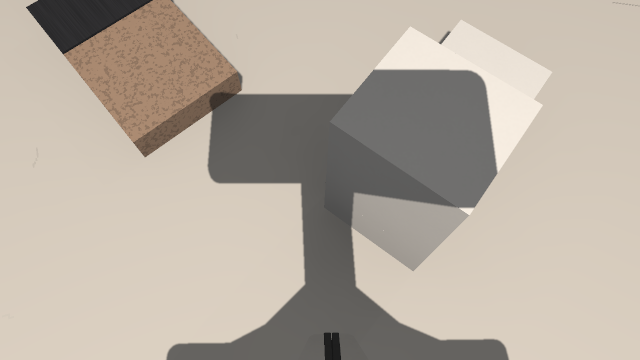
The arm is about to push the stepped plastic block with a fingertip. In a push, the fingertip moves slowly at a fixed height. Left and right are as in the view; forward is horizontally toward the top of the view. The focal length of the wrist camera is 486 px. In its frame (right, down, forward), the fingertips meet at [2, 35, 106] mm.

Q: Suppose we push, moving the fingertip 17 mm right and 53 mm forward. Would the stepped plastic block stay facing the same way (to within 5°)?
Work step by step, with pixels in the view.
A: The push goes from [331, 341] to [396, 124].
In the view, it goes mostly up.
The center of mass is at [429, 145]. Projected to the push's height, it's at [447, 111].
The push's line passes left of the center of mass.
Pushing up, left of the center of mass, turns it clockwise.
Answer: No.
